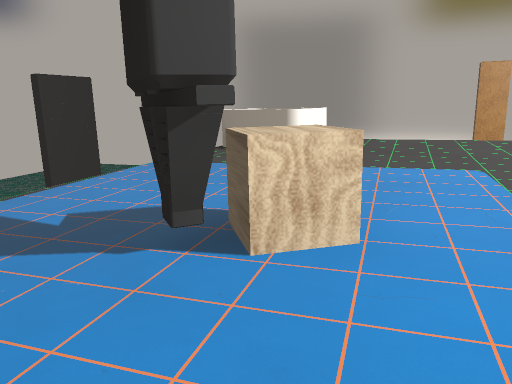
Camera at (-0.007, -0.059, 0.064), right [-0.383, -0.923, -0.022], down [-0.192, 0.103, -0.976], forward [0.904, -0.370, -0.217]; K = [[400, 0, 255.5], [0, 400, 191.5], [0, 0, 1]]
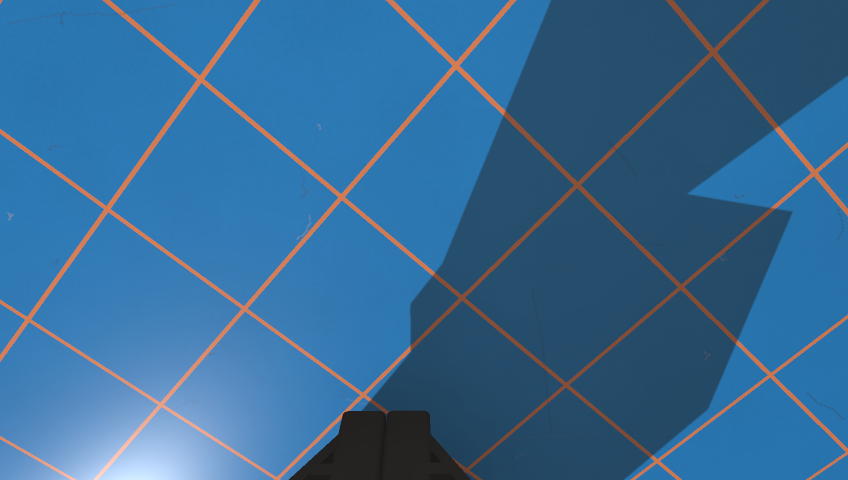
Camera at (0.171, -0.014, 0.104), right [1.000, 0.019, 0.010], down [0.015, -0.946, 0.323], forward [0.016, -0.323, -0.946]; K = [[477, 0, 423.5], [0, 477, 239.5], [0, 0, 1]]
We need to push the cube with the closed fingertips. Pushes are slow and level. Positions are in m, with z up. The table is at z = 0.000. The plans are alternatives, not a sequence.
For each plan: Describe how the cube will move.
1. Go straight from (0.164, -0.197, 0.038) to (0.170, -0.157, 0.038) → It slides, and turns counterclockwise by about 10° (seen from above).
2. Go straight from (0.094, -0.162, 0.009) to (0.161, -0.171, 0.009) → It slides, and turns counterclockwise by about 60° (seen from above).
